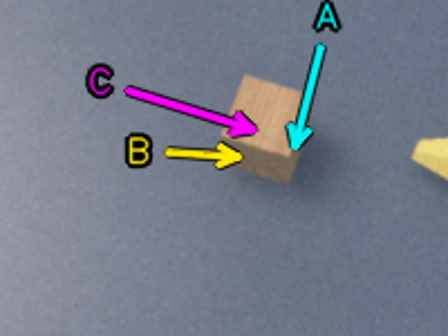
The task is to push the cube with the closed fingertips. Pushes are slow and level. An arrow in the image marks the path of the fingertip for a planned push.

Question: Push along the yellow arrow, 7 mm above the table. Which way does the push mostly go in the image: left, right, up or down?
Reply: right

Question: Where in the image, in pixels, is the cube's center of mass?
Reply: (266, 130)

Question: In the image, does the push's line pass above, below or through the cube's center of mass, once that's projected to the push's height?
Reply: Below it

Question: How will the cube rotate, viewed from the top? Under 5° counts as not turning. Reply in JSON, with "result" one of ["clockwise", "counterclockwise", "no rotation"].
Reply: {"result": "counterclockwise"}
